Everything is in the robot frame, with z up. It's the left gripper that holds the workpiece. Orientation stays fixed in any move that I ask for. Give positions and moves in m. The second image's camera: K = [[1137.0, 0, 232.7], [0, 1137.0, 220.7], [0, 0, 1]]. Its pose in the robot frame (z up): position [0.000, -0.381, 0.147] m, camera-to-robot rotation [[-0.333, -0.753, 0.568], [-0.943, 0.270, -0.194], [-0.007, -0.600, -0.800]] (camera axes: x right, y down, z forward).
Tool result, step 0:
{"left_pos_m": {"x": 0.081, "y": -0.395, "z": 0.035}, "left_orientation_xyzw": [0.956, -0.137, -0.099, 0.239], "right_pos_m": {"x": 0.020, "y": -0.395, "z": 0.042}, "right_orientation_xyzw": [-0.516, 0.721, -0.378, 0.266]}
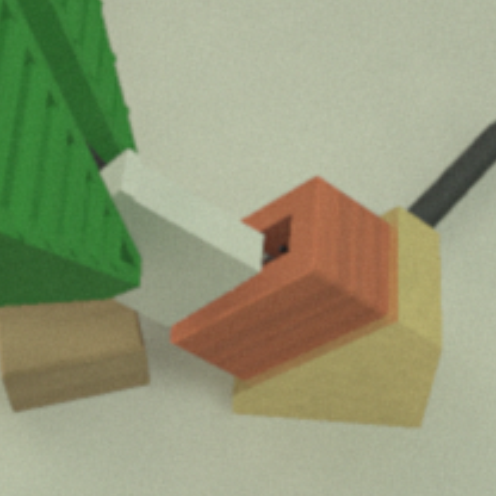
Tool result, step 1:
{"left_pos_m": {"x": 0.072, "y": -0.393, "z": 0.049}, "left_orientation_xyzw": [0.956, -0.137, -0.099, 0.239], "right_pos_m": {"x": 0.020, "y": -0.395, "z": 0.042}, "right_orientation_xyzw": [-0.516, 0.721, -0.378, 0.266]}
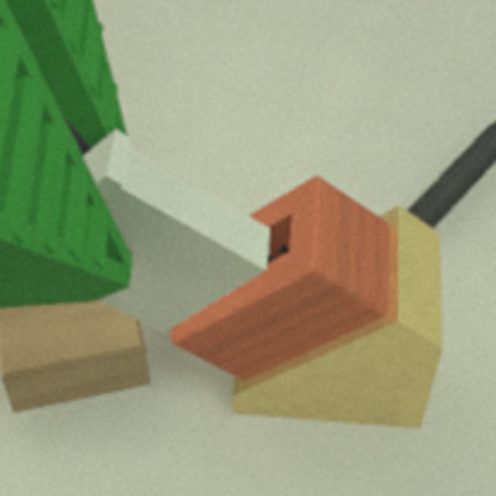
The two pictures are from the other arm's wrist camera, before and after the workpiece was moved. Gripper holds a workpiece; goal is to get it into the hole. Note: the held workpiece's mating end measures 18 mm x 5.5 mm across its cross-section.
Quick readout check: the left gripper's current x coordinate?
0.072
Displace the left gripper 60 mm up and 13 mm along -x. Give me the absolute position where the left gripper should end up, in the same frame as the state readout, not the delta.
{"x": 0.059, "y": -0.393, "z": 0.109}
